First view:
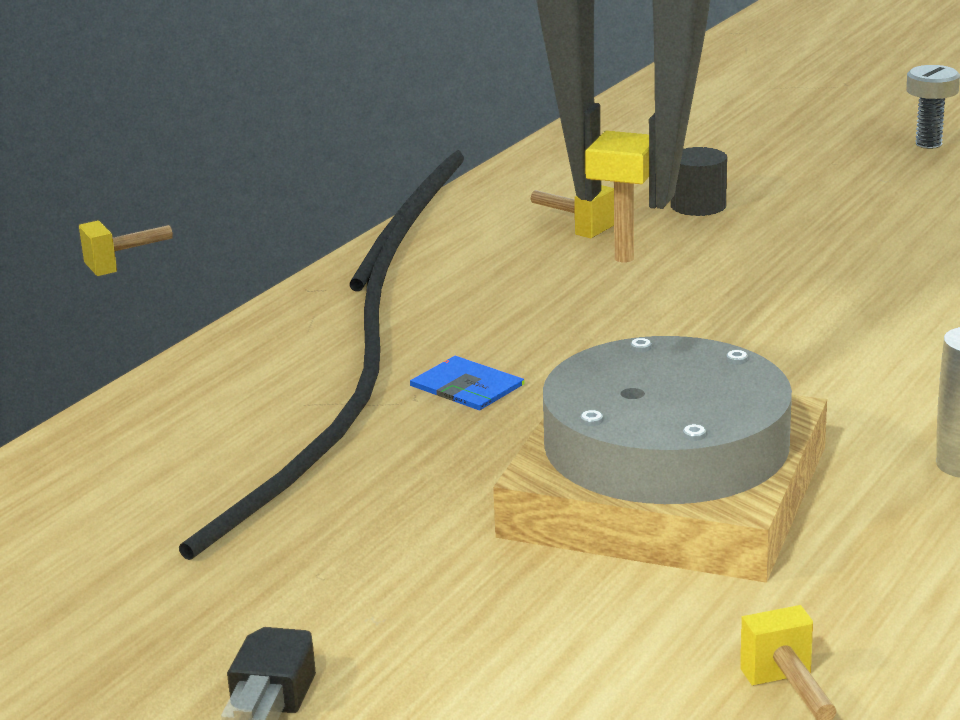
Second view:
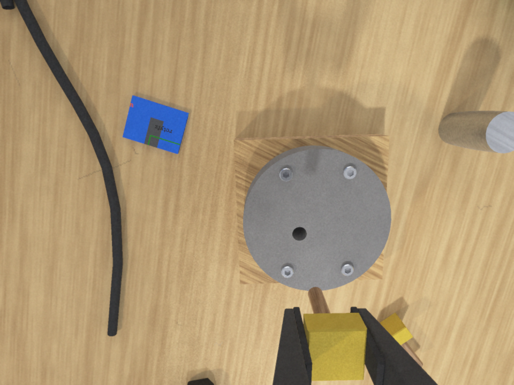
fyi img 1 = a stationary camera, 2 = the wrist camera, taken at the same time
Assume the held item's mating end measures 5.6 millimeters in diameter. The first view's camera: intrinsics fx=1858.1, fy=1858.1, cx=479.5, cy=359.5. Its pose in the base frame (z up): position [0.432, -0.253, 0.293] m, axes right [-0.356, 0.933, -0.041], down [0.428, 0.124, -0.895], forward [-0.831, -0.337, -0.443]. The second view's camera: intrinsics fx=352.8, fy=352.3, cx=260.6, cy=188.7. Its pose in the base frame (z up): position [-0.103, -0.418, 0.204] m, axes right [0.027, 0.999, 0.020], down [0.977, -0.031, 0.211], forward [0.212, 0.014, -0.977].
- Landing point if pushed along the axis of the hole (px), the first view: [625, 404]
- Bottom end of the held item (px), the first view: [624, 258]
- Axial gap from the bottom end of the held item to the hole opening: 47.0 mm
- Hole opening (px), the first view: [632, 393]
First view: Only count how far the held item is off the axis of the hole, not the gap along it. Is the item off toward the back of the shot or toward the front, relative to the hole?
Toward the front
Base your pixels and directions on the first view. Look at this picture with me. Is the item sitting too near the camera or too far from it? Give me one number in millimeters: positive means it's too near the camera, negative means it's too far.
+6.9 mm
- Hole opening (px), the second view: [299, 233]
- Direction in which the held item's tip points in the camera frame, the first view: [0.04, 0.90, 0.44]
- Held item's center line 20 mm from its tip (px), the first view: [623, 193]
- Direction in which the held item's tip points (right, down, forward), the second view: [-0.02, -0.21, 0.98]
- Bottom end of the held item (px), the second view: [315, 293]
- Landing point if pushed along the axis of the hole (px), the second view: [299, 247]
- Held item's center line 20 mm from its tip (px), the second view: [325, 324]
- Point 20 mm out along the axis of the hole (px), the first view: [632, 333]
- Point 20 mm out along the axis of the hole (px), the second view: [305, 248]
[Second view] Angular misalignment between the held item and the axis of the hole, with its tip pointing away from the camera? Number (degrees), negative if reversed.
0
